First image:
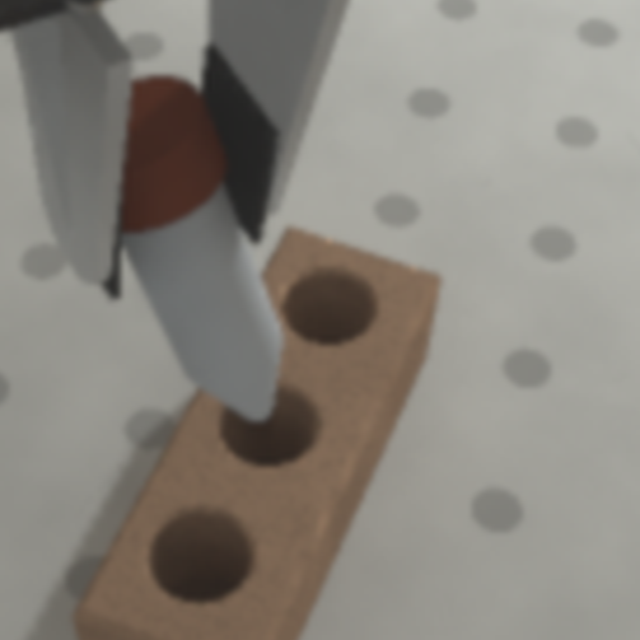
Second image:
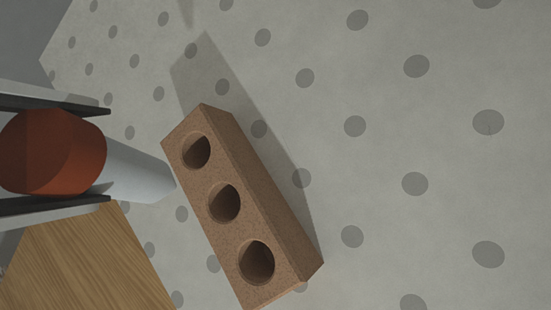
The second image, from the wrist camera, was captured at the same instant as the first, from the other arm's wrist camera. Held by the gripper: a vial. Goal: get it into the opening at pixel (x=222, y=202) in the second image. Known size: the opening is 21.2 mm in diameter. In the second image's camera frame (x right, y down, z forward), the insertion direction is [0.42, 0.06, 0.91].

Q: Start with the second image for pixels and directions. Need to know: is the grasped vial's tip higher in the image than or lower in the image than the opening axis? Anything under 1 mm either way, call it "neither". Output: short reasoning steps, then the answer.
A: Leading end at (172, 186), opening at (222, 202)
Gap along the axis ≈ 25.3 mm
Pushed straight in, it lands at (206, 184)
Its miss has a component of 19.4 px up in the image
Scale that way ≈ 1.84 px/mm
Offset = 19.4 / 1.84 = 10.5 mm
=> higher
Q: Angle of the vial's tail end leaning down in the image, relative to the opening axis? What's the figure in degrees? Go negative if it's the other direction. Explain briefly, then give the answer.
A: Leading end at (172, 186)
50 mm back along its center line: (88, 163)
If it were straight, that would be at (53, 192)
The difference has a component of 24.9 px up in the image
At about 3.2 px/mm, that's 24.9 / 3.2 = 7.8 mm
Its tail end leans asin(7.8 / 50) = 9° that way, so its leading end points down in the image
=> -9
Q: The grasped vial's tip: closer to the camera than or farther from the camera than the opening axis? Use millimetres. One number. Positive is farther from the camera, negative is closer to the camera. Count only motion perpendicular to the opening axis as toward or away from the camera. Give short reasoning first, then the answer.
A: The second image: leading end at (172, 186), opening at (222, 202)
The first image: leading end at (259, 411), opening at (267, 423)
Let g be the gap along the axis, d the offset away from the second image's camera, and s the offset downward in the second image
s ≈ -10.5 mm
In the second image it looks 22.6 mm out along the axis: 0.58 g + 0.81 d + 0.05 s = 22.6
In the first image it looks 2.2 mm out along the axis: 0.56 g - 0.64 d + 0.53 s = 2.2
Solving: g = 25.6 mm, d = 10.2 mm
=> 10.2
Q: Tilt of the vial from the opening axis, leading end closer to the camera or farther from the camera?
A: farther
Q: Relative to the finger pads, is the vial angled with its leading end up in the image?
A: no
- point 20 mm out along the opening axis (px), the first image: (268, 367)
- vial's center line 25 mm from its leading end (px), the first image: (218, 320)
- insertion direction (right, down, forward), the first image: [-0.01, 0.49, 0.87]
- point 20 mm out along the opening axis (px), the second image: (197, 206)
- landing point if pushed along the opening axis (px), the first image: (258, 480)
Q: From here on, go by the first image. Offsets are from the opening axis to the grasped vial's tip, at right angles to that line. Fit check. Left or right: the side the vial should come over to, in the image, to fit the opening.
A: Right
